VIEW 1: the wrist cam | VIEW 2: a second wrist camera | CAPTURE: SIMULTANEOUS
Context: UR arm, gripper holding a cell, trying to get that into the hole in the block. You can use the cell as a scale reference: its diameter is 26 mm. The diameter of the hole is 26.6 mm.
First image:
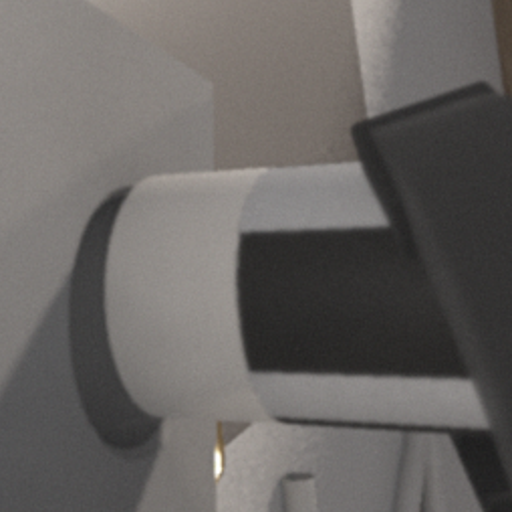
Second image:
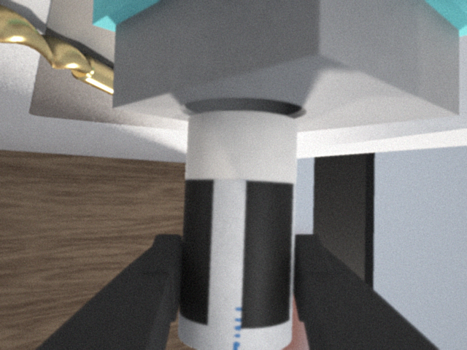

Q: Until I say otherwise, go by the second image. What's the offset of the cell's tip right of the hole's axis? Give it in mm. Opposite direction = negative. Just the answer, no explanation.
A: 0.0

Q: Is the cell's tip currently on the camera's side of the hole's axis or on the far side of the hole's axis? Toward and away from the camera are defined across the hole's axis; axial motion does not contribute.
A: far side

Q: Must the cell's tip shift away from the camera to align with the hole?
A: no

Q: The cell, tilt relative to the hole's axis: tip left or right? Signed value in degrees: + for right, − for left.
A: 1

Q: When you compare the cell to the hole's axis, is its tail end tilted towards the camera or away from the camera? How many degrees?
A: 1° towards

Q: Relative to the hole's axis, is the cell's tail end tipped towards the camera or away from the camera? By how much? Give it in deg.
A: 1° towards

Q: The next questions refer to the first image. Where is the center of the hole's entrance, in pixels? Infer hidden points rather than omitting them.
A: x=138, y=318

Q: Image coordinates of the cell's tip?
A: x=160, y=292

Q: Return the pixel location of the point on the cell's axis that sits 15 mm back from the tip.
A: x=287, y=291

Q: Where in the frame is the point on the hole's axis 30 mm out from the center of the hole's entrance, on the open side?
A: x=414, y=313

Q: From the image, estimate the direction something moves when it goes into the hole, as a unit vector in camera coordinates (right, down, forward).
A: [-0.87, 0.15, 0.47]

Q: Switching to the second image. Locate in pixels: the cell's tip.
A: x=242, y=120

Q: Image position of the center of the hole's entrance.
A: x=242, y=112

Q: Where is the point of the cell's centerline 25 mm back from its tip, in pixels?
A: x=238, y=226

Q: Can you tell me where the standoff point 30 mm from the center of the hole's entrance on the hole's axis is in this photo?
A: x=239, y=244

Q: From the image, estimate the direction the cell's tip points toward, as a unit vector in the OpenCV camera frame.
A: [0.04, -1.00, 0.06]

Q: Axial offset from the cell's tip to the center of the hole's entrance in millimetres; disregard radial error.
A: 1.3 mm

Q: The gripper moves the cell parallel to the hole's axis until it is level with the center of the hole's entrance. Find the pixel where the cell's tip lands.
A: x=243, y=115

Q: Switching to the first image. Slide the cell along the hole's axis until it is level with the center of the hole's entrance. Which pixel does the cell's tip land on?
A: x=150, y=293

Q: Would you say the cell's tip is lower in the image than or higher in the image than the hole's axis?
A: higher

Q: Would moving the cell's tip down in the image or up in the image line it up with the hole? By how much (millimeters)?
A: 2.7 mm down
